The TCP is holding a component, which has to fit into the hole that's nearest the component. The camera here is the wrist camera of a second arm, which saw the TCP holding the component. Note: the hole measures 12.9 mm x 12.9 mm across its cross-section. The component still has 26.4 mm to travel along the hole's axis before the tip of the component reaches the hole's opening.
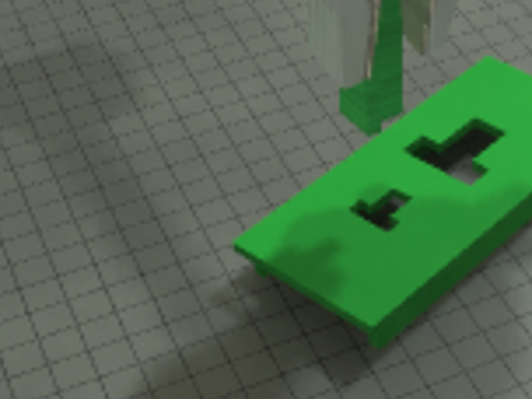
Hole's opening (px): (385, 206)
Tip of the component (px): (376, 116)
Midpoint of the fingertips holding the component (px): (377, 44)
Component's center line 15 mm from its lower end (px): (373, 59)
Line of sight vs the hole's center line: 49°
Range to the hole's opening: 31.3 cm
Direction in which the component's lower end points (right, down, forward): [-0.03, 0.74, 0.67]
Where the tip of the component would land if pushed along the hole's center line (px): (383, 205)
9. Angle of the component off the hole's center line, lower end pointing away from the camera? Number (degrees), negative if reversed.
-3
